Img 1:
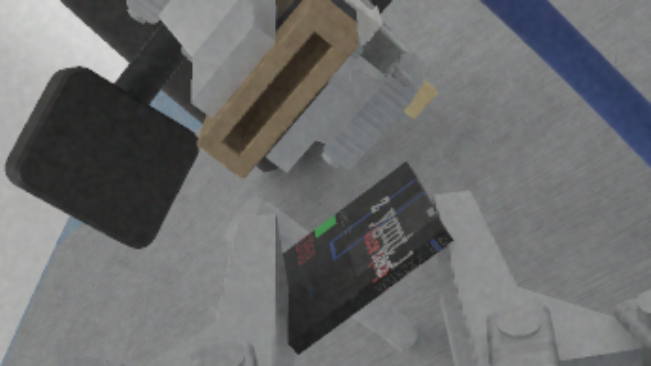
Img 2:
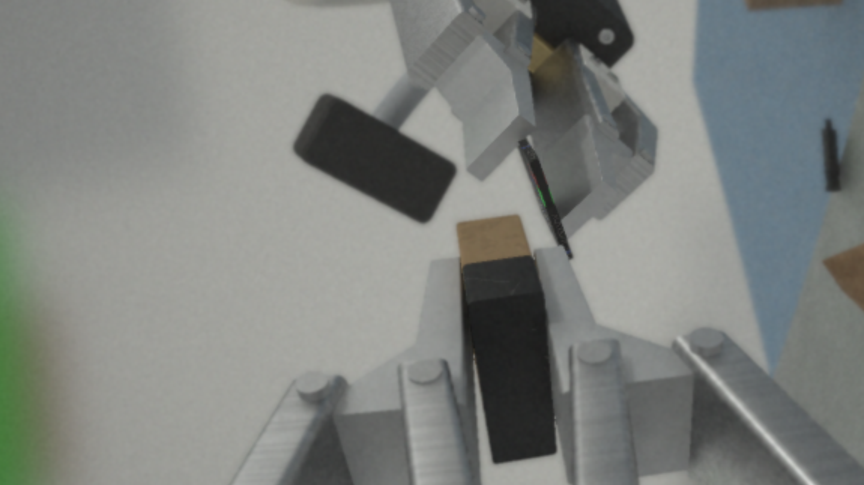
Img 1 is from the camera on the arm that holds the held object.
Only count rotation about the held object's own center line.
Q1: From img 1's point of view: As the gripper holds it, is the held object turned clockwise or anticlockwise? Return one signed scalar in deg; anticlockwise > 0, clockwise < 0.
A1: 30.5
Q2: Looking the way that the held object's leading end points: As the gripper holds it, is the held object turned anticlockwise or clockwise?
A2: anticlockwise
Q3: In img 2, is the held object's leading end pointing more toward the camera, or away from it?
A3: toward
